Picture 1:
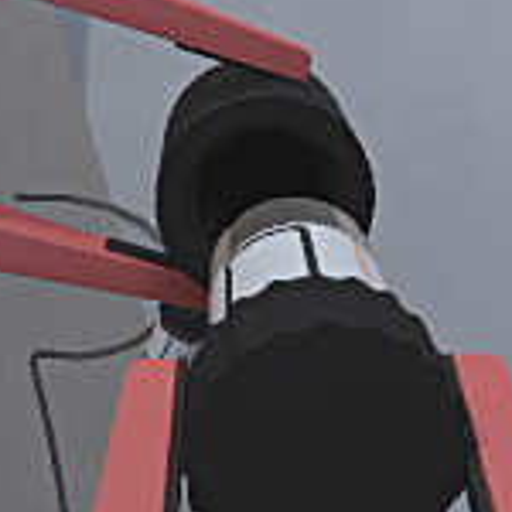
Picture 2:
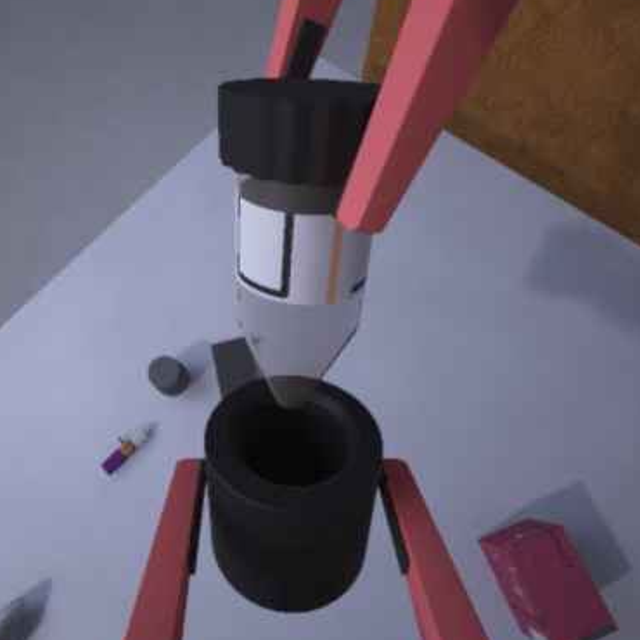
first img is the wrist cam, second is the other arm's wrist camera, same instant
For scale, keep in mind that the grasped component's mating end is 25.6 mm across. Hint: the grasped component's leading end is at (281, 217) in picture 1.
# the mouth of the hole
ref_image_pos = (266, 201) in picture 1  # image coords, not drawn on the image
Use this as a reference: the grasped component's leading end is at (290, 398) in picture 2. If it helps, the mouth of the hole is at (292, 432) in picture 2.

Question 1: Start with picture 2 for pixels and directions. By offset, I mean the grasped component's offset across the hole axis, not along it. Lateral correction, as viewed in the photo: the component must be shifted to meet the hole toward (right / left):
Right

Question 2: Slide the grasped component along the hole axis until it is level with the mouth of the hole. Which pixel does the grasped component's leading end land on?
(289, 425)

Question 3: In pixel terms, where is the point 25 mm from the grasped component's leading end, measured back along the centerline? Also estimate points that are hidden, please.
(297, 306)

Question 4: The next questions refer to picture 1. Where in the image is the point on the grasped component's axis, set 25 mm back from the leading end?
(293, 281)

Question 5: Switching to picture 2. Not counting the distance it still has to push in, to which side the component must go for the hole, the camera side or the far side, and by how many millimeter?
To the camera side, 2.0 mm.

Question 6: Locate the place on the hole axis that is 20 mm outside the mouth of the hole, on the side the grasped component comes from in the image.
(295, 364)

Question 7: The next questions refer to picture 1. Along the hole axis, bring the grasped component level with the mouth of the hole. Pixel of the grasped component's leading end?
(277, 201)

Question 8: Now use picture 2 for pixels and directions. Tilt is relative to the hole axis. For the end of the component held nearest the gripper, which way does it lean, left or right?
right

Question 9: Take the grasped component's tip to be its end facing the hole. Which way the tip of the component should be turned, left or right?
It should be turned to the right.

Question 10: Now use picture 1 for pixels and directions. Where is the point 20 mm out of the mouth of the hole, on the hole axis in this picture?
(273, 242)

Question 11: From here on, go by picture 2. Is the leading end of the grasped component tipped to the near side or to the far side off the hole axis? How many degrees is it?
Near side, 1°
